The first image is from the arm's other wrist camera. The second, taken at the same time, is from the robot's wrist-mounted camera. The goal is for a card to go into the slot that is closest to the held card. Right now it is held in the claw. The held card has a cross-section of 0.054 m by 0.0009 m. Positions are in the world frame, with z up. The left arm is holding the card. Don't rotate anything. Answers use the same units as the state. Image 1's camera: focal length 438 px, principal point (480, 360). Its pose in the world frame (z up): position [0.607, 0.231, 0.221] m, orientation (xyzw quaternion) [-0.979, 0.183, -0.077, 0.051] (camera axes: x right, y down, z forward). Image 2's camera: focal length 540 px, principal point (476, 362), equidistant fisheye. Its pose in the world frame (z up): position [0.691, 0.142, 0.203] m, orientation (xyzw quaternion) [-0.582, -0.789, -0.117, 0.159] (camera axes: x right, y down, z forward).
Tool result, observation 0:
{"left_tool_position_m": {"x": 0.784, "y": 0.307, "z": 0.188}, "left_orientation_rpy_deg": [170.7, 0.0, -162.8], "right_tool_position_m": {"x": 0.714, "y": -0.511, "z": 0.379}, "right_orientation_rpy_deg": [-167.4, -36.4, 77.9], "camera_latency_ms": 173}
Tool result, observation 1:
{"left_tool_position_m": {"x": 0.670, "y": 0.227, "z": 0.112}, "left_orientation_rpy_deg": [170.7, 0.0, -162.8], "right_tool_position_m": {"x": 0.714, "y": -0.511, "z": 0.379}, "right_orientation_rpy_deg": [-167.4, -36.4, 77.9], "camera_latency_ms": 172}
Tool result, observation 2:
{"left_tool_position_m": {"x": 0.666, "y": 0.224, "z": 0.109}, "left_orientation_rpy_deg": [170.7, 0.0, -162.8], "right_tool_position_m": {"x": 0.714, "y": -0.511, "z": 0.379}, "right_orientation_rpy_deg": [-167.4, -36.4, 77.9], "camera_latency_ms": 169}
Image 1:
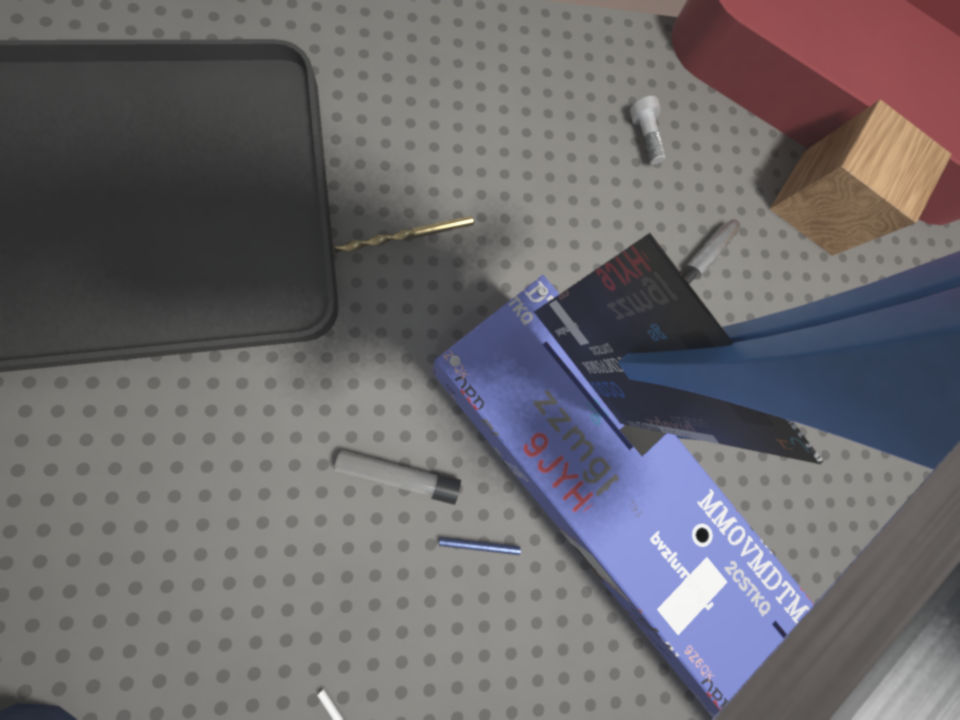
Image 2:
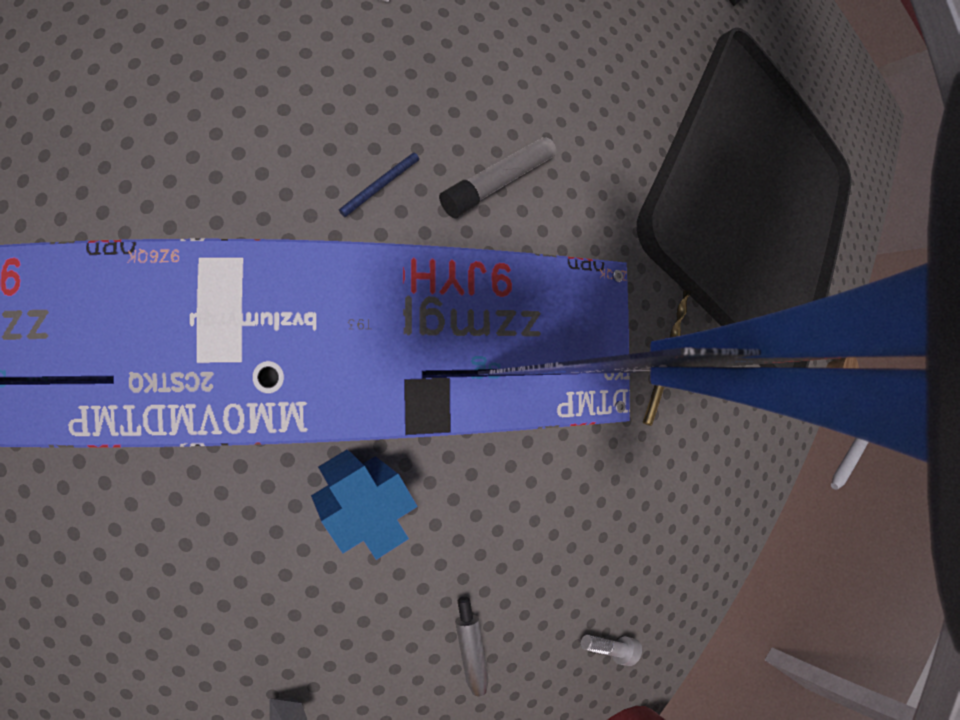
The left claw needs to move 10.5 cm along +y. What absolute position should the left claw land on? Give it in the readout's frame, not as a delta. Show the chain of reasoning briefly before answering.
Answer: Now at {"x": 0.666, "y": 0.224, "z": 0.109}
Move by {"x": 0.000, "y": 0.105, "z": 0.000}
x: 0.666 + 0.000 = 0.666
y: 0.224 + 0.105 = 0.329
z: 0.109 + 0.000 = 0.109
=> {"x": 0.666, "y": 0.329, "z": 0.109}
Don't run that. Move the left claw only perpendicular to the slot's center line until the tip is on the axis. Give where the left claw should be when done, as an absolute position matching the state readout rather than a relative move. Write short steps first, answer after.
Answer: Now at {"x": 0.666, "y": 0.224, "z": 0.109}
Move by {"x": 0.004, "y": -0.012, "z": 0.000}
x: 0.666 + 0.004 = 0.670
y: 0.224 - 0.012 = 0.212
z: 0.109 + 0.000 = 0.109
=> {"x": 0.670, "y": 0.212, "z": 0.109}
